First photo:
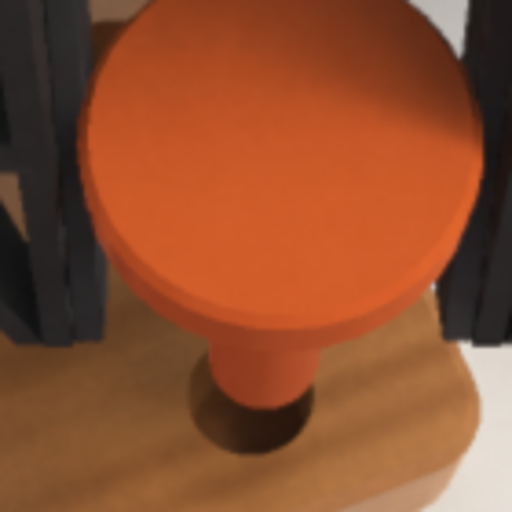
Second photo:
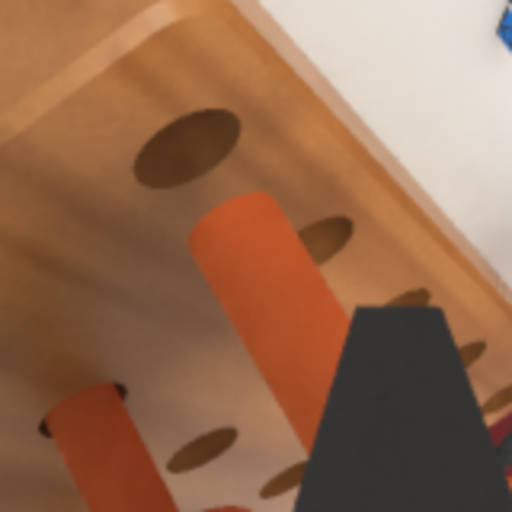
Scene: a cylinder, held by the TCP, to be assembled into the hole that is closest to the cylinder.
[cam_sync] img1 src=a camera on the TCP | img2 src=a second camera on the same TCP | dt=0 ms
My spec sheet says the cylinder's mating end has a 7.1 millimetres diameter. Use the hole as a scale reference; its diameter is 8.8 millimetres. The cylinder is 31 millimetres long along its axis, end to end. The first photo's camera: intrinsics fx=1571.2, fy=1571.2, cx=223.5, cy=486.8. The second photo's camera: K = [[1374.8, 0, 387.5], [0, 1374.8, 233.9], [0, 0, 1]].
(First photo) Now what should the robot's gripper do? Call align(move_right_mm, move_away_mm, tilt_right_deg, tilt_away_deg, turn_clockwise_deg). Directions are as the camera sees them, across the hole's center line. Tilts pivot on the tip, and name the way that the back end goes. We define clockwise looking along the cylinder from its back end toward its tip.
align(-0.7, -0.2, 0, 0, 0)
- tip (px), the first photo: [263, 356]
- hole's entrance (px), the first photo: [250, 394]
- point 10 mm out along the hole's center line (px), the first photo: [253, 347]
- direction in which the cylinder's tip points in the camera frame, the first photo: [0.00, 0.24, 0.97]
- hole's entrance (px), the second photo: [188, 149]
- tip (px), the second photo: [232, 225]
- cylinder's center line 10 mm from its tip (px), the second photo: [299, 336]
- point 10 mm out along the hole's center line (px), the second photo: [250, 253]
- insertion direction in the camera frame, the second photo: [-0.50, -0.77, 0.40]
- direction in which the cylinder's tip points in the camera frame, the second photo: [-0.50, -0.77, 0.40]
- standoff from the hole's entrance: 8 mm
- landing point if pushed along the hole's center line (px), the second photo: [184, 145]
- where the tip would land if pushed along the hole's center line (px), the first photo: [261, 391]

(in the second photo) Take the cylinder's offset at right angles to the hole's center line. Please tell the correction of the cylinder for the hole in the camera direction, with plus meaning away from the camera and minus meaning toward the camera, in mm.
+1 mm
